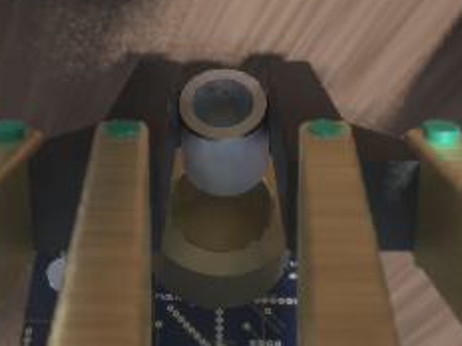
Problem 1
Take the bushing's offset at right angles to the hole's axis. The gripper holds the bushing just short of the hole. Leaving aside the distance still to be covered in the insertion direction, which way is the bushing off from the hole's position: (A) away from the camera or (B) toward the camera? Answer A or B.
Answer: A
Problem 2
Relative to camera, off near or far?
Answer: Far
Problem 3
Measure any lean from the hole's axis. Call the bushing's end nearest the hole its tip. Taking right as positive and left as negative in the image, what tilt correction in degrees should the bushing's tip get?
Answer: -5°
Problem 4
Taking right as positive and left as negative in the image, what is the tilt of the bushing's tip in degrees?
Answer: 5°
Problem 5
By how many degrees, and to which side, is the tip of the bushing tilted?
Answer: 5° to the right
